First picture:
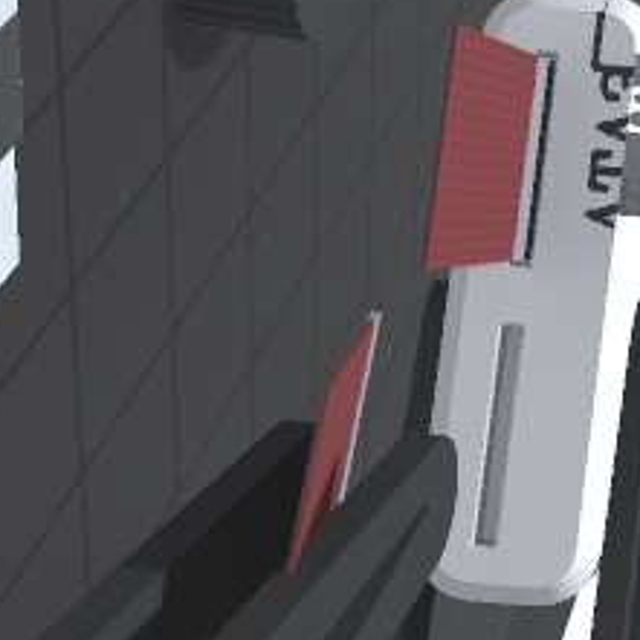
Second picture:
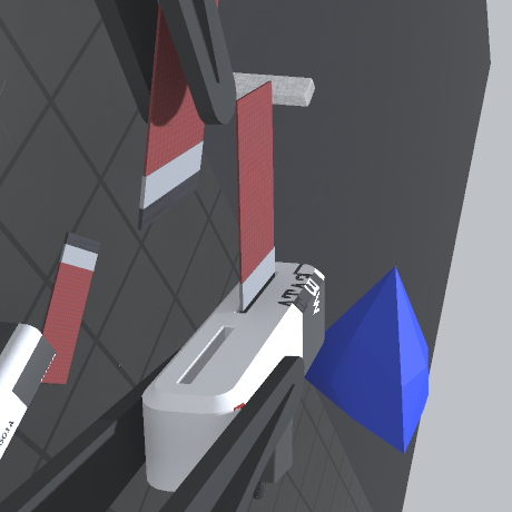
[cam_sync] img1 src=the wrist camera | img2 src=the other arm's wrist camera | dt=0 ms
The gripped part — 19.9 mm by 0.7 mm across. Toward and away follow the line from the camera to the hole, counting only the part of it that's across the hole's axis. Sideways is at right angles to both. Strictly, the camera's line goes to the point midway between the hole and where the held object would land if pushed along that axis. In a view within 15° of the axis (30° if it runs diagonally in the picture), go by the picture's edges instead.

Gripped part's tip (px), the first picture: [357, 420]
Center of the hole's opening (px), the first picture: [497, 435]
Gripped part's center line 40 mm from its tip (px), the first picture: [308, 515]
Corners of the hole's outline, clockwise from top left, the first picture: [501, 325], [521, 327], [494, 546], [473, 545]
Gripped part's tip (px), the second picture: [169, 207]
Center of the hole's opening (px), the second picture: [208, 352]
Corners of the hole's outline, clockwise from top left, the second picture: [224, 325], [234, 326], [189, 383], [178, 382]
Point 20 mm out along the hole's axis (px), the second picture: [204, 251]
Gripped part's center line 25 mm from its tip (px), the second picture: [182, 77]
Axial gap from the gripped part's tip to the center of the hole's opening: 27 mm
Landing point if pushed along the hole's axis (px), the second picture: [175, 341]
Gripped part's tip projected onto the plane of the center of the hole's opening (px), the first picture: [424, 396]
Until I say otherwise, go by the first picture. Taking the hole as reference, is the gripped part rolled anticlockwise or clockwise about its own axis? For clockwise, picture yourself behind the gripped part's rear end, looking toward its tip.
Clockwise
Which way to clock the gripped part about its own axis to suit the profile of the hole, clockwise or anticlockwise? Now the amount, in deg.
Anticlockwise, 4 deg
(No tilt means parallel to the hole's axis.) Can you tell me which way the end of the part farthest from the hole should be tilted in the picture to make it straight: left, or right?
Left
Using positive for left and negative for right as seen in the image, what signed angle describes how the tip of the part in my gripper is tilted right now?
9°
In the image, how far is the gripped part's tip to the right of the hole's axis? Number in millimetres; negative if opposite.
-7
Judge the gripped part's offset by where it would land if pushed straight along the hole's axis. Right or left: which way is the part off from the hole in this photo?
It's off to the left.
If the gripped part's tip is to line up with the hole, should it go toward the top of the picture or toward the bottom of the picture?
Down
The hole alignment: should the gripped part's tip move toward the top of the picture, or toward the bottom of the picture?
Down
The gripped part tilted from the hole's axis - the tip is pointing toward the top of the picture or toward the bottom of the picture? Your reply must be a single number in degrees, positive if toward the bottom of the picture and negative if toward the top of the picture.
-4
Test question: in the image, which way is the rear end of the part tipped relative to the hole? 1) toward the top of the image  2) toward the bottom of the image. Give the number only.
2
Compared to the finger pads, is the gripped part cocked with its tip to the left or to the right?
Left
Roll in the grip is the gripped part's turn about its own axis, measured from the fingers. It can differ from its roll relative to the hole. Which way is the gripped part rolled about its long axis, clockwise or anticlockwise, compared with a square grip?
Clockwise
